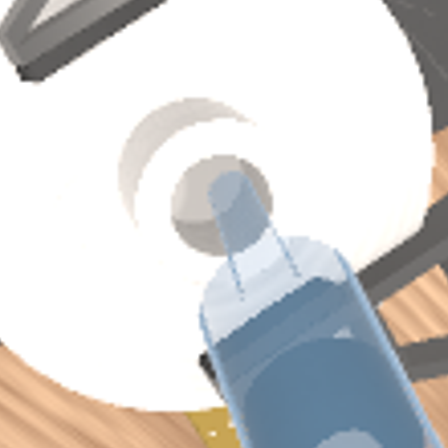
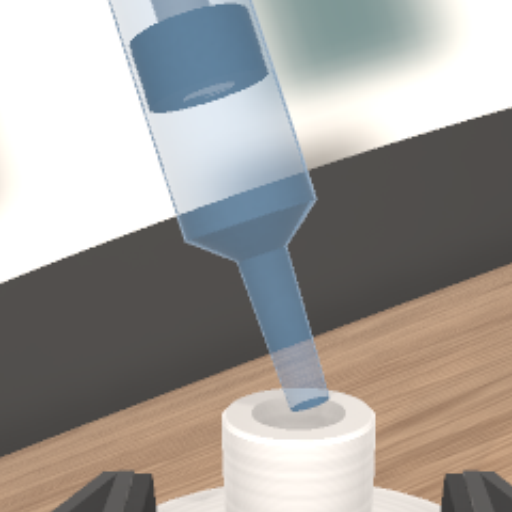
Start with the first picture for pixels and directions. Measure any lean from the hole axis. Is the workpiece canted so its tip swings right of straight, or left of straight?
Left
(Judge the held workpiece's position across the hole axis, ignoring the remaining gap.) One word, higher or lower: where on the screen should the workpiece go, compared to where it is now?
lower
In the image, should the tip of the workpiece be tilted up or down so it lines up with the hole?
down
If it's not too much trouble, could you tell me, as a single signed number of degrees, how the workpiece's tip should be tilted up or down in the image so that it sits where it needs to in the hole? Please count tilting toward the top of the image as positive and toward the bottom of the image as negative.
-19°
